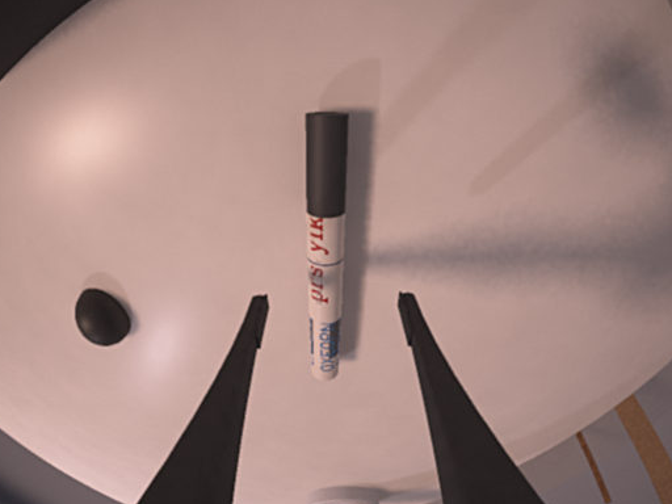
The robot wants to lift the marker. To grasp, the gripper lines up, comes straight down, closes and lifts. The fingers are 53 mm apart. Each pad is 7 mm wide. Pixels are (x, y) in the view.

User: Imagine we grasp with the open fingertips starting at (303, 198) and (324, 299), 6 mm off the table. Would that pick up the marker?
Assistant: No.
